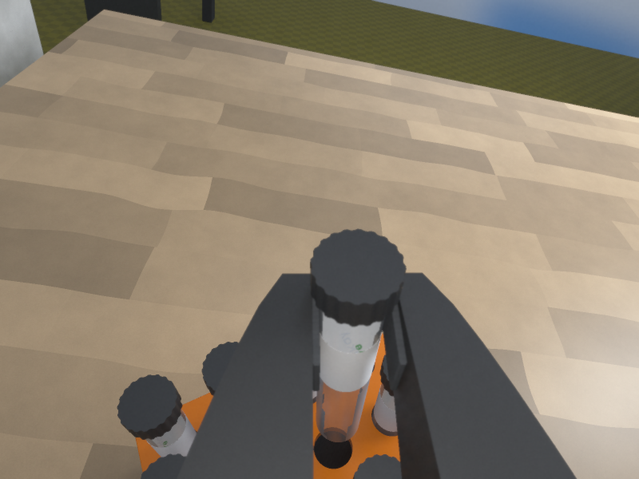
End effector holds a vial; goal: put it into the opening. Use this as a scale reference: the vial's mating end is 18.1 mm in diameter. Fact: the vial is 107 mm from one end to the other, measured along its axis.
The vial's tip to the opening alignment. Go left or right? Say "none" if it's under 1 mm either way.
none

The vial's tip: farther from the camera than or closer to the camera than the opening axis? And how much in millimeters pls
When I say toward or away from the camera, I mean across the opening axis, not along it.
1.1 mm closer

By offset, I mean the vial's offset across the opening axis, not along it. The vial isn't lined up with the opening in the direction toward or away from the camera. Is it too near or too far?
Too near

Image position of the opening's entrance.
(333, 447)

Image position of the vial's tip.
(337, 420)

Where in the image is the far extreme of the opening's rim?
(335, 427)

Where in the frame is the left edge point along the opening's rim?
(313, 444)

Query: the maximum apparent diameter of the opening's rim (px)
42

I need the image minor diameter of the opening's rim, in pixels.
39

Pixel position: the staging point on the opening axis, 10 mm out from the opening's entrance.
(333, 441)

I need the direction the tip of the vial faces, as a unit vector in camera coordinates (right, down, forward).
[-0.01, 0.66, 0.75]

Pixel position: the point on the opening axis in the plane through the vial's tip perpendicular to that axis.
(336, 417)

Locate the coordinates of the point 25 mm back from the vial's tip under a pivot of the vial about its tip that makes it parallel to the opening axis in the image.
(340, 397)

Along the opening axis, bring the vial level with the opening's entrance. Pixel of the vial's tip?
(333, 449)
